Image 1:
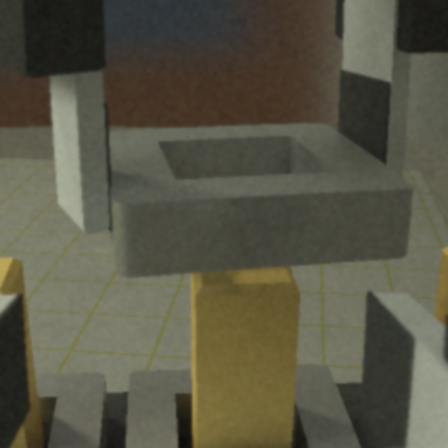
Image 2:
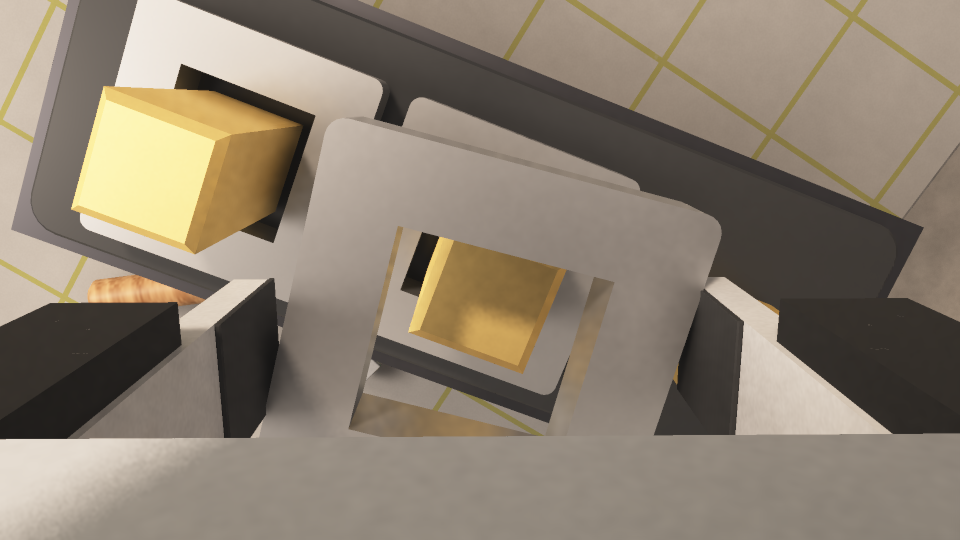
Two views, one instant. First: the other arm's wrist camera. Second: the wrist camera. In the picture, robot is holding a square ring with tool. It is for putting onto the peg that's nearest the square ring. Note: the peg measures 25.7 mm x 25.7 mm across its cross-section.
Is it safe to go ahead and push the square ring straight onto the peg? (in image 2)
Not yet. Twist the square ring 6° clockwise, as seen from its tail end. Then guide it straight on.

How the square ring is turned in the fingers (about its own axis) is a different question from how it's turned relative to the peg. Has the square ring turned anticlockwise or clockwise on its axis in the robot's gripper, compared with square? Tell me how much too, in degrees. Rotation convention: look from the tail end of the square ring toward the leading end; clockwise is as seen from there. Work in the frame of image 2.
clockwise, 15°
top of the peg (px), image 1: [242, 266]
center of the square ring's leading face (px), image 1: [239, 218]
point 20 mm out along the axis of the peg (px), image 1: [243, 191]
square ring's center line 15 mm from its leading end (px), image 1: [239, 159]
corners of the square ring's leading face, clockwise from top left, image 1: [102, 188], [322, 176], [411, 258], [117, 279]
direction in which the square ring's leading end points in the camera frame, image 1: [0.01, 0.91, 0.41]
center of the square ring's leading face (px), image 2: [478, 328]
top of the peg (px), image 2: [488, 300]
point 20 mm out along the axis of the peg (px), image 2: [489, 330]
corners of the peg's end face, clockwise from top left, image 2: [457, 232], [557, 270], [517, 365], [419, 329]
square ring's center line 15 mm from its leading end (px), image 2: [478, 355]
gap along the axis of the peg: 13.8 mm
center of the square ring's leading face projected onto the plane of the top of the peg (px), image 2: [478, 308]
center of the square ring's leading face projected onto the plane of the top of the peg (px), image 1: [238, 269]
